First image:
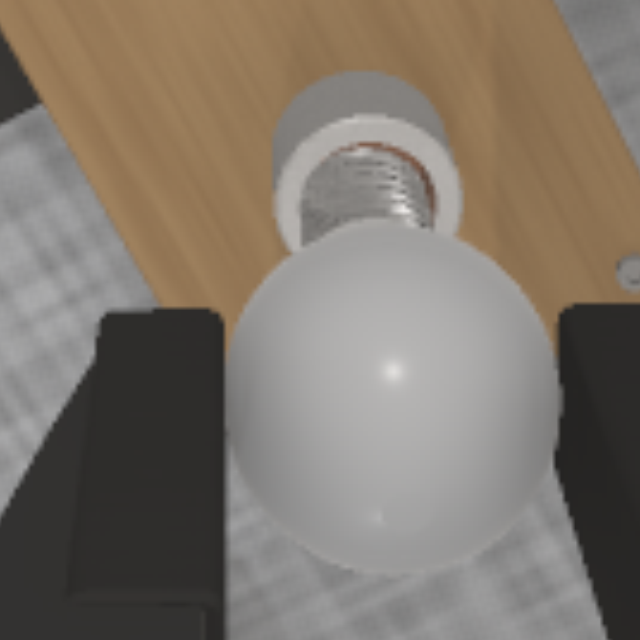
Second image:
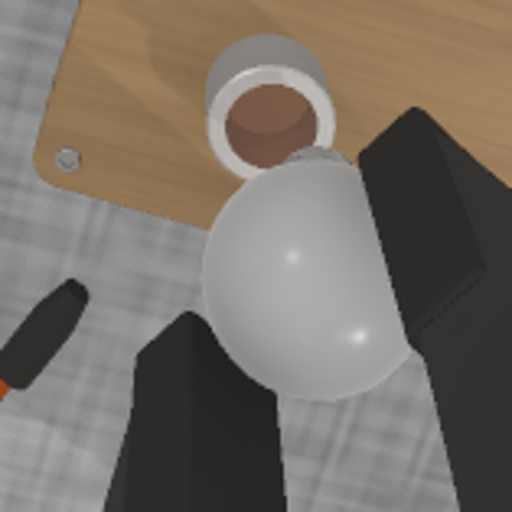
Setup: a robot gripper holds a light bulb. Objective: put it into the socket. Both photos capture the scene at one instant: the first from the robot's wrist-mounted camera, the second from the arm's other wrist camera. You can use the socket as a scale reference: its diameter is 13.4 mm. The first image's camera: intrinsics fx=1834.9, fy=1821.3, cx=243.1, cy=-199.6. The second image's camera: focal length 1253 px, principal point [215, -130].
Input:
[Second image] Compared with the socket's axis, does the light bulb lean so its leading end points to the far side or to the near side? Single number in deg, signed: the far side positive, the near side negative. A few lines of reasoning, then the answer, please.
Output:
If it were straight, the light bulb would be seen about 28° from end-on
It's seen about 22° from end-on
Its rear end leans 28 - 22 = 6° to the near side, so its leading end points to the far side
=> 6
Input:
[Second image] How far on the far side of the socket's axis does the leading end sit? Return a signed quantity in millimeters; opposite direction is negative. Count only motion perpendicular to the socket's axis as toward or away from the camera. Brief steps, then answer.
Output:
The second image: leading end at [317, 186], socket at [271, 127]
The first image: leading end at [362, 200], socket at [369, 205]
Let g be the gap along the axis, d the offset away from the second image's camera, and s the offset to the right in the second image
s ≈ 4.8 mm
In the second image it looks 8.7 mm out along the axis: 0.43 g + 0.9 d - 0.03 s = 8.7
In the first image it looks -0.6 mm out along the axis: 0.42 g - 0.64 d - 0.64 s = -0.6
Solving: g = 12.1 mm, d = 4.1 mm
=> 4.1
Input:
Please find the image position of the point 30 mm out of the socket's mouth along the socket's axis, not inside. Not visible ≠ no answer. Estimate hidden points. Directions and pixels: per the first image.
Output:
[398, 359]
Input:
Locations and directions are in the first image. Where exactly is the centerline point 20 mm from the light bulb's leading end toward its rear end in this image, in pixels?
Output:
[382, 336]
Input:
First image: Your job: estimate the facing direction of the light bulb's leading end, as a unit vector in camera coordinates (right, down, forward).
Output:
[-0.02, -0.35, 0.94]
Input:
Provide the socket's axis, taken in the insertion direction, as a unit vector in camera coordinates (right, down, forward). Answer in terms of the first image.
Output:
[-0.01, -0.21, 0.98]
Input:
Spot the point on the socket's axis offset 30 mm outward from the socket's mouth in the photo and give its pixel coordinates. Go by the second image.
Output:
[288, 233]
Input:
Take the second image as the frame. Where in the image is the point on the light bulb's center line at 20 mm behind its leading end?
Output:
[316, 249]
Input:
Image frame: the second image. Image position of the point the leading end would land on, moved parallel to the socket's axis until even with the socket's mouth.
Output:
[309, 146]
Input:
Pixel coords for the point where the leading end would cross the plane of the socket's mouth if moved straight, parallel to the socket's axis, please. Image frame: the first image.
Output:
[353, 148]
